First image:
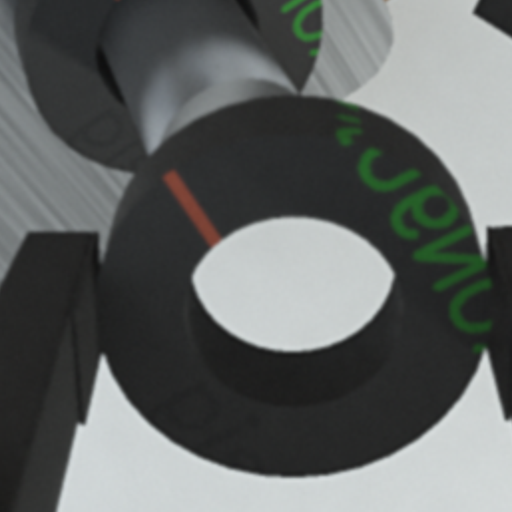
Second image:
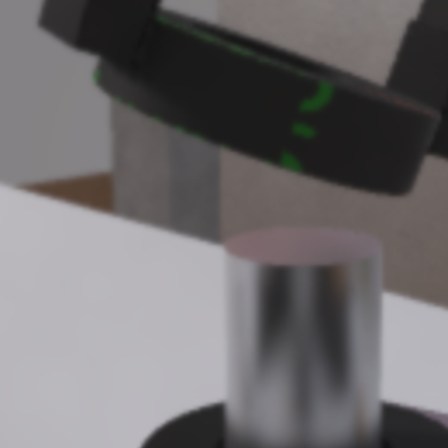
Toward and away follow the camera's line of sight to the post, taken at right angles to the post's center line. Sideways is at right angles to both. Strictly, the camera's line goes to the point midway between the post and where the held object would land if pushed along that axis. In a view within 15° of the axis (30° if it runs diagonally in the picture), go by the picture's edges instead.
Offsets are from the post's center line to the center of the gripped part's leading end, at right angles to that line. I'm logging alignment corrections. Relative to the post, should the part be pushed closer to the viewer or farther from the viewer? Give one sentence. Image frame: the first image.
It should be pushed closer to the viewer.

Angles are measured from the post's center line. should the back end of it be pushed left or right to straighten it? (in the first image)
right

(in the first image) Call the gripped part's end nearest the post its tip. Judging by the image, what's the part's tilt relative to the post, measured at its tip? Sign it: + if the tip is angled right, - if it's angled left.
14°

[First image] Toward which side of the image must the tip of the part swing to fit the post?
Left

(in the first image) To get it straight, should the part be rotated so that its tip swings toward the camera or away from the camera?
Toward the camera
